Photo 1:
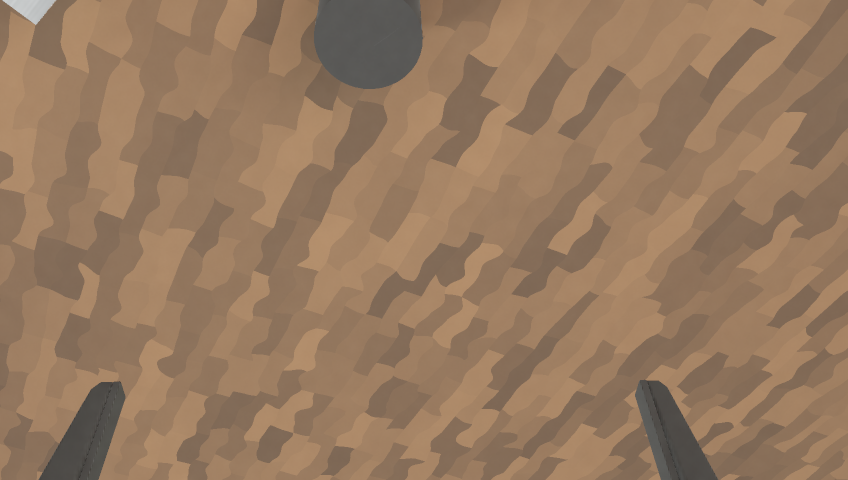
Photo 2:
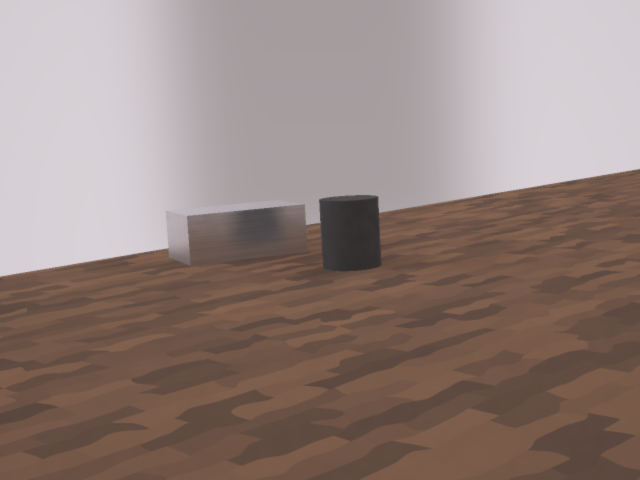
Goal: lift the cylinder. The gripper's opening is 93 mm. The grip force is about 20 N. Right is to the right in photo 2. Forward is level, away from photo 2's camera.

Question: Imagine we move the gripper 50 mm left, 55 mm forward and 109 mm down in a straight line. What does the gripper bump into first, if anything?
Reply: Nothing
